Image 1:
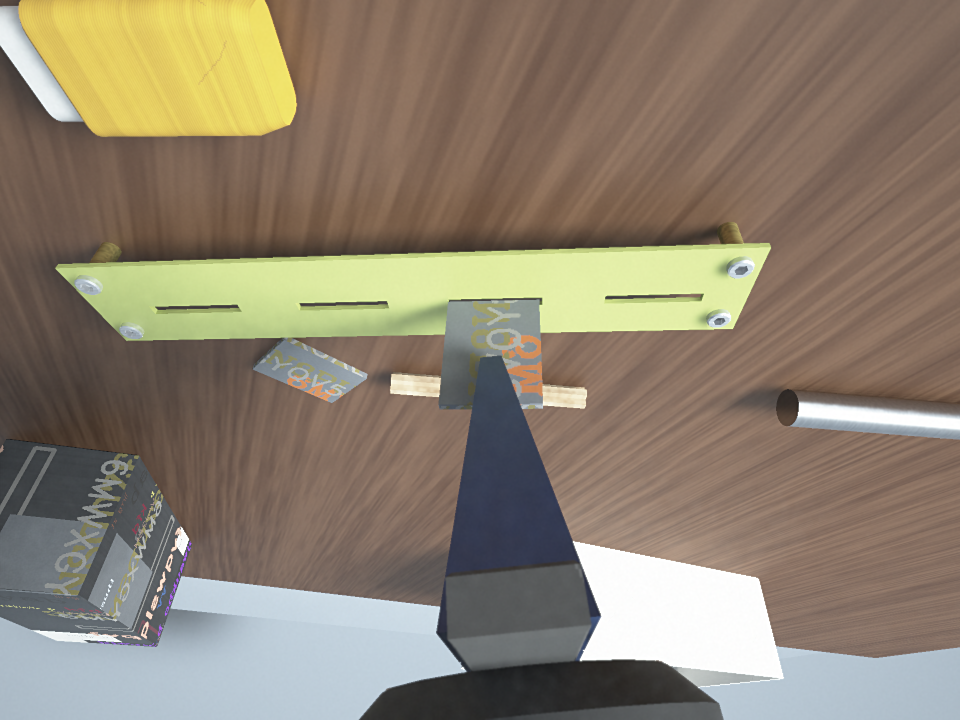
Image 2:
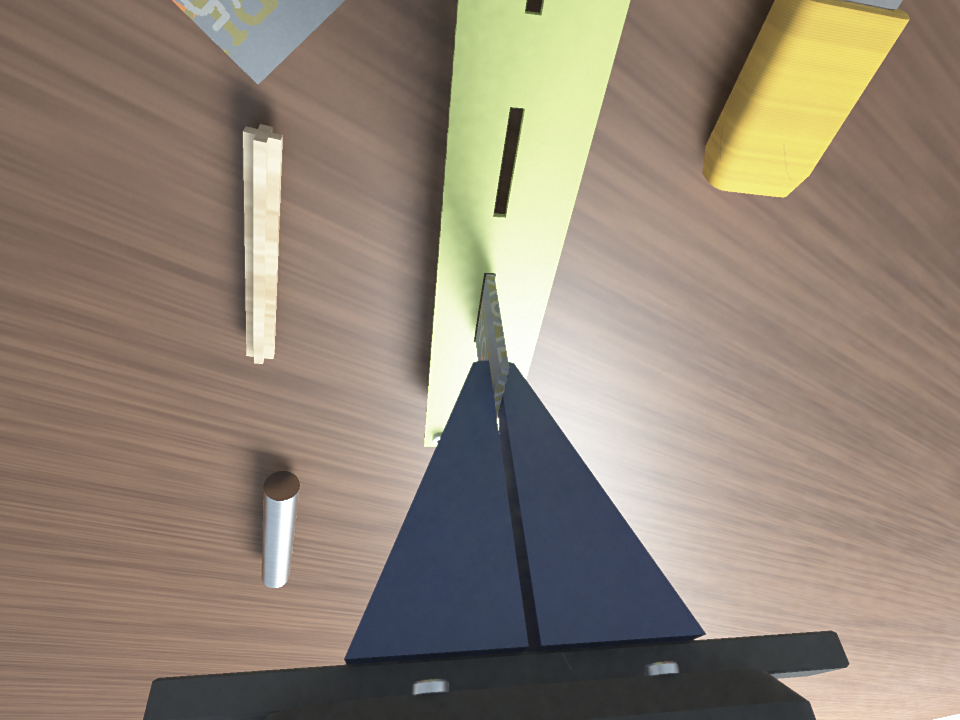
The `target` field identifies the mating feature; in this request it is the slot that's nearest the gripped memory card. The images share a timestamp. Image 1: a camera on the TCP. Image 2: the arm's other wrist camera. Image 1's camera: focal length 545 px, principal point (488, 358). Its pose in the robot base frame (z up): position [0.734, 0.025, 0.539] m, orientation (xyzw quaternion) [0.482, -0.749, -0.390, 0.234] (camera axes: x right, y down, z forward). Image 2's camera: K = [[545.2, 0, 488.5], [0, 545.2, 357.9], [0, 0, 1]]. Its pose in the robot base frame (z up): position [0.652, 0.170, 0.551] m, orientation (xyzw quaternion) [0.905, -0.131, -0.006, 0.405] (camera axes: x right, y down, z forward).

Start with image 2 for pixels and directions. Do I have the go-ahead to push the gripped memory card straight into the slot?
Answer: Yes. It's lined up and straight, so push it straight in.
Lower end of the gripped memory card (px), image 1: (493, 302)
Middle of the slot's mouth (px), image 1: (495, 302)
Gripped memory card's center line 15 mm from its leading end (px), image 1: (492, 348)
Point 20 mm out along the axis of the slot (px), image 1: (493, 364)
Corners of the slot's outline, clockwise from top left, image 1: (447, 299), (542, 297), (542, 305), (448, 307)
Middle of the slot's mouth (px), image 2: (484, 309)
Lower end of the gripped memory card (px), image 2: (484, 309)
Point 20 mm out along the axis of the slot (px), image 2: (491, 365)
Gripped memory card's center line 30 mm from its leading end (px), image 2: (496, 396)
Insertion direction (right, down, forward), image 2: [-0.10, -0.73, 0.67]
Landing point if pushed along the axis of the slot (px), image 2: (484, 308)
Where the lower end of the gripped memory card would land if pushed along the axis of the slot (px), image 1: (493, 302)
